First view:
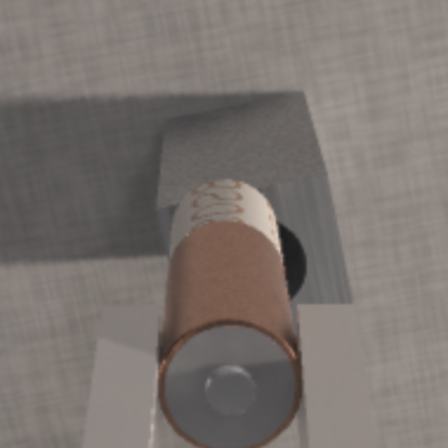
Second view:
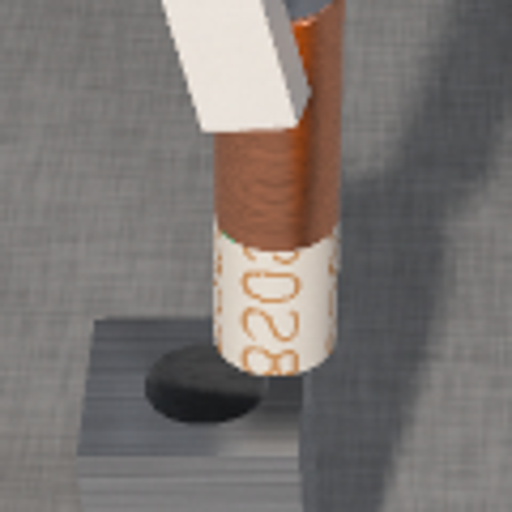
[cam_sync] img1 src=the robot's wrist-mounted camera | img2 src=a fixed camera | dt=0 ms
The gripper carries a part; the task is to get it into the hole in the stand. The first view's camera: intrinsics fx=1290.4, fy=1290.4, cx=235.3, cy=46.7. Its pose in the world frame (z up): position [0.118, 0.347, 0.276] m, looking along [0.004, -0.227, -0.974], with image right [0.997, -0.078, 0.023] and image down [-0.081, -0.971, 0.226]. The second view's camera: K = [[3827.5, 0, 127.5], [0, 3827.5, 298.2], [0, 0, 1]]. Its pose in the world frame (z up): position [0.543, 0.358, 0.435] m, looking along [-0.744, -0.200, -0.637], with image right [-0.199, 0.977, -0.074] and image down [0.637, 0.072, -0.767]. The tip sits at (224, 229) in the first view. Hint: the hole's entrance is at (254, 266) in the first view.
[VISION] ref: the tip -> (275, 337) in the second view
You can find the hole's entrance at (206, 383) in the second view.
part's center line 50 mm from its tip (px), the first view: (228, 341)
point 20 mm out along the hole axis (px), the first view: (259, 313)
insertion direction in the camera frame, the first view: [-0.02, -0.23, 0.97]
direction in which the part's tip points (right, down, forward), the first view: [-0.02, -0.17, 0.99]
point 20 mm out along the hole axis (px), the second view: (198, 280)
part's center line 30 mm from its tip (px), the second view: (277, 181)
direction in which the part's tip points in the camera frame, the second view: [0.02, 0.76, 0.65]
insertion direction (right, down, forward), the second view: [0.07, 0.77, 0.64]
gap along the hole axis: 6 mm
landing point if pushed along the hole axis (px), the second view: (277, 367)
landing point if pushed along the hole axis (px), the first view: (223, 217)

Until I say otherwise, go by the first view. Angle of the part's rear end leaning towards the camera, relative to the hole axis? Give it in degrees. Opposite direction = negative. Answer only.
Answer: 3

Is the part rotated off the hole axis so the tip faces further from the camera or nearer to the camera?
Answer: further

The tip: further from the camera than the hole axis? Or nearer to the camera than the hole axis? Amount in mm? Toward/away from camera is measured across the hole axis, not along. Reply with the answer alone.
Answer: nearer, 10 mm

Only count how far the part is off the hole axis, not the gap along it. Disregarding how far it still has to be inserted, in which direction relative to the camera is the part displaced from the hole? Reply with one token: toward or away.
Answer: toward

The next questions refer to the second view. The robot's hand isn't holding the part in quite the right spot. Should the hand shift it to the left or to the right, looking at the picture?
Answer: It should shift it to the left.

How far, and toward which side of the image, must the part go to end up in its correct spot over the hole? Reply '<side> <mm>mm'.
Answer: left 11mm

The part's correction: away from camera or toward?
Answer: Toward the camera.

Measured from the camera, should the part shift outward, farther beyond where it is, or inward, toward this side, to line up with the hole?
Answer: Inward
